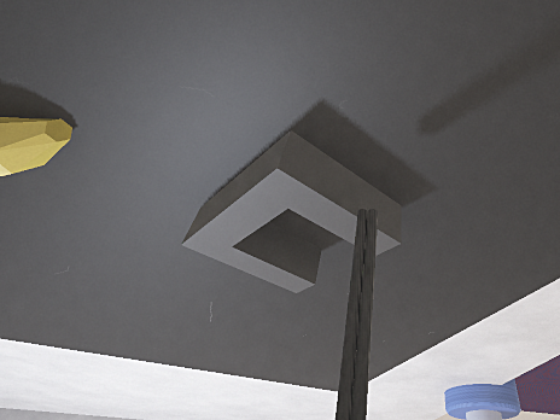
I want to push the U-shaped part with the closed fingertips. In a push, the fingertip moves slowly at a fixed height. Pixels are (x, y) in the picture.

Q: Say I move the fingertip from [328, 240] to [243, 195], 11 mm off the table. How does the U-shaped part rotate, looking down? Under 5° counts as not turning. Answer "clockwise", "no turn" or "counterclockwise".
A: no turn
